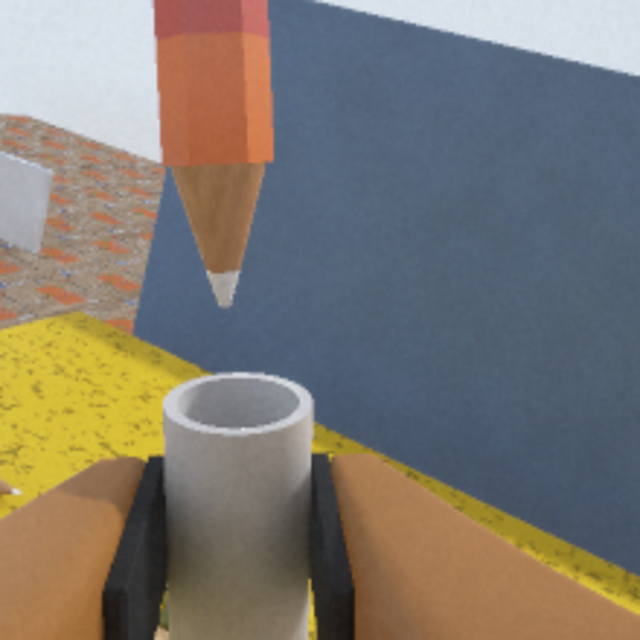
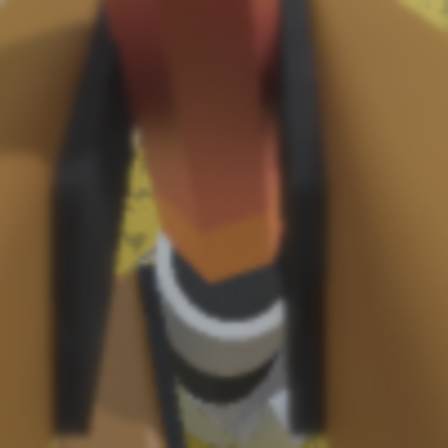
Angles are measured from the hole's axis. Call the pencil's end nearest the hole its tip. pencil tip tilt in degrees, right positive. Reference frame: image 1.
2
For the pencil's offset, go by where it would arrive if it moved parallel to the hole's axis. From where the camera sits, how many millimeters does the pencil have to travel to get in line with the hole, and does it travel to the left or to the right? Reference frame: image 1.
1.2 mm, to the right
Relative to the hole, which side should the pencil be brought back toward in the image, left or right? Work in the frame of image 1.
Right
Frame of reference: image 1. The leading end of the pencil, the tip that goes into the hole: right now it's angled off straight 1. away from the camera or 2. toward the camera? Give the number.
2
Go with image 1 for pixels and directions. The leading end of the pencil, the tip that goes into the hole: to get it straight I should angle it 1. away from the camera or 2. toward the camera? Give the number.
1
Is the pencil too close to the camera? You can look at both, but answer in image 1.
Yes.
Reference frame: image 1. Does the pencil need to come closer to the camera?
No.
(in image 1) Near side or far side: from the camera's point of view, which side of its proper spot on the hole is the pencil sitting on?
Near side
